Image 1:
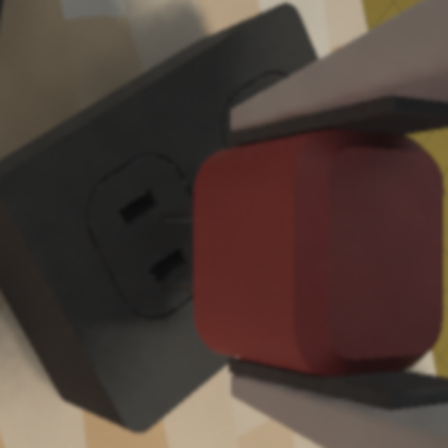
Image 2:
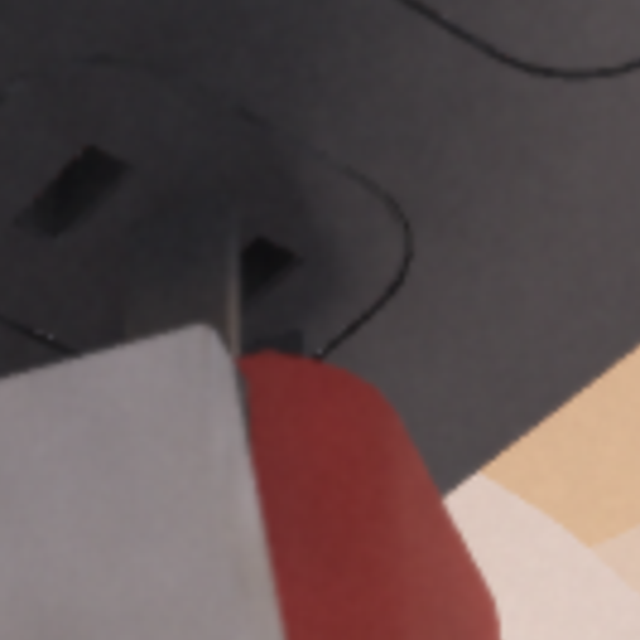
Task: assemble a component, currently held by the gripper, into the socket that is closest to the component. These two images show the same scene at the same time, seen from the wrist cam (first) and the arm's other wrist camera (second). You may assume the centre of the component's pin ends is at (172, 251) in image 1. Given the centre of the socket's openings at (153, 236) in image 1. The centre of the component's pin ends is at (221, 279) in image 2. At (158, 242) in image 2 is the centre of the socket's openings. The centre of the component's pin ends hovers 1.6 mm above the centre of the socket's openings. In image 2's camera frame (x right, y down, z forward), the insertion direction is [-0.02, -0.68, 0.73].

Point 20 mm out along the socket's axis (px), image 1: (230, 234)
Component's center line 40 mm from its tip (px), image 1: (369, 253)
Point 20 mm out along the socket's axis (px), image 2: (155, 502)
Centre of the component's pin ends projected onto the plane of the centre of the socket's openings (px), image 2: (221, 259)
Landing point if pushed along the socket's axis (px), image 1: (167, 251)
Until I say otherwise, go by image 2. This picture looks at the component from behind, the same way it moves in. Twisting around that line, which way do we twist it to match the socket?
Counterclockwise.
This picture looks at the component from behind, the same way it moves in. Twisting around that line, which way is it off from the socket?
Clockwise.
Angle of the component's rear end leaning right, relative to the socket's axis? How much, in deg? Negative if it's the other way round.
0
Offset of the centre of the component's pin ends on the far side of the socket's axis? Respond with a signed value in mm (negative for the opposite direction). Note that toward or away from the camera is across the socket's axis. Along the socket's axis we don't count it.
1.6
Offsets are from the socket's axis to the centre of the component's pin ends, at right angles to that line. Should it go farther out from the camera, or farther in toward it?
Farther in toward the camera, 1.6 mm.
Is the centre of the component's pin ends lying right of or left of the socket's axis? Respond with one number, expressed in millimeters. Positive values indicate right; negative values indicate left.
3.8
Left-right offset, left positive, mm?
-3.8 mm
